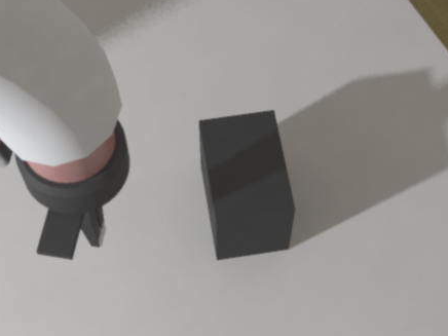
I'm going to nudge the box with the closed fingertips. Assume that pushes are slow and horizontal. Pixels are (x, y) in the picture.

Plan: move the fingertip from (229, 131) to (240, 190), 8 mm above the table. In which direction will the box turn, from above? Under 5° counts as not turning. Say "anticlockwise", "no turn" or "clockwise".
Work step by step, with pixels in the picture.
In the picture, it goes mostly down.
The center of mass is at (244, 186). Projected to the push's height, it's at (244, 203).
The push's line passes through the center of mass.
Pushing down, through the center of mass, slides it with almost no turn.
Answer: no turn
